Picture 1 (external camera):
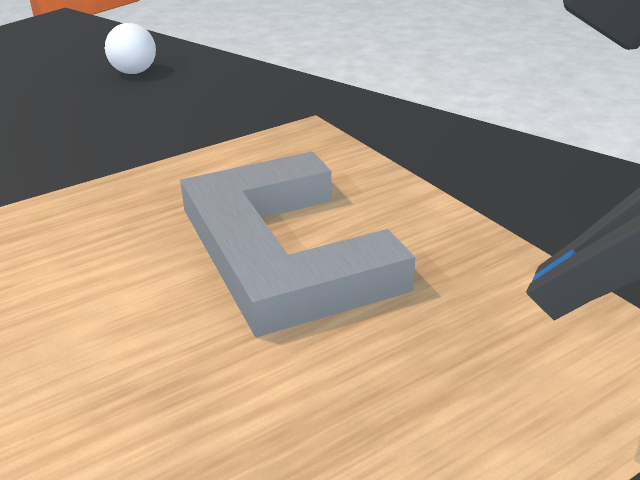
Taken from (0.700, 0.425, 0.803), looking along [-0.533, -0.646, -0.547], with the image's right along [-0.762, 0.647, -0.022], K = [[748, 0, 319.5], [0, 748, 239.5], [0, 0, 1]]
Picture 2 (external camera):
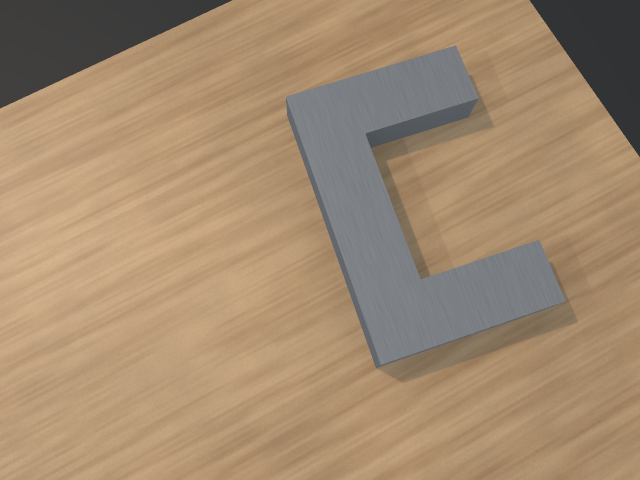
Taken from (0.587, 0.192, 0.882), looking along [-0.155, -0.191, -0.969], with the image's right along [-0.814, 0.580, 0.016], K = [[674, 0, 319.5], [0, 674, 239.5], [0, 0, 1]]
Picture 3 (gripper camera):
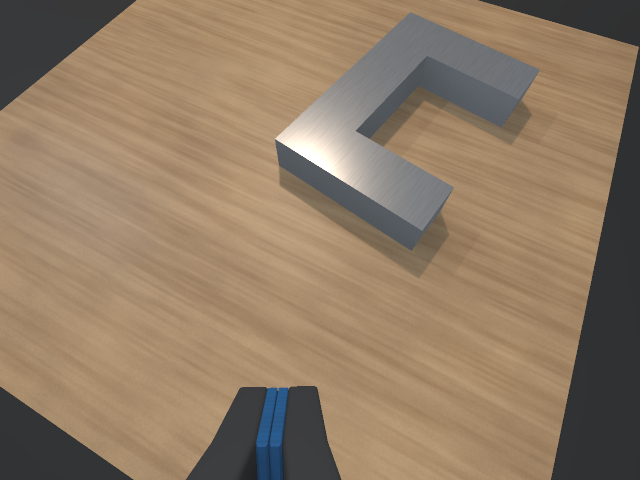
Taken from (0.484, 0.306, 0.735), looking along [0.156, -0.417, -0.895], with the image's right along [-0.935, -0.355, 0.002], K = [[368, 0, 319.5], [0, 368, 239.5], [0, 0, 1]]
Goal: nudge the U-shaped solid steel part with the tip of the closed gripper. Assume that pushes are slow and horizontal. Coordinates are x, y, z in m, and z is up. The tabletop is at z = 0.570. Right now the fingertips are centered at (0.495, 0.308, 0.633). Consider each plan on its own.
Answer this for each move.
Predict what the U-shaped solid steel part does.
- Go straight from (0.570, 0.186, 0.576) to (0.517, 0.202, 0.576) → It slides, and turns counterclockwise by about 25° (seen from above).
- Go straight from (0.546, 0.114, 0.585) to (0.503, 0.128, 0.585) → It slides, and turns clockwise by about 15° (seen from above).
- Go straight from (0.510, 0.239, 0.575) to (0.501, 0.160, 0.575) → It slides along with almost no turn.
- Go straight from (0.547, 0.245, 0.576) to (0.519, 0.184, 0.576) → It slides along with almost no turn.
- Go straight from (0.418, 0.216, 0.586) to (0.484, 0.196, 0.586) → It slides, and turns clockwise by about 15° (seen from above).
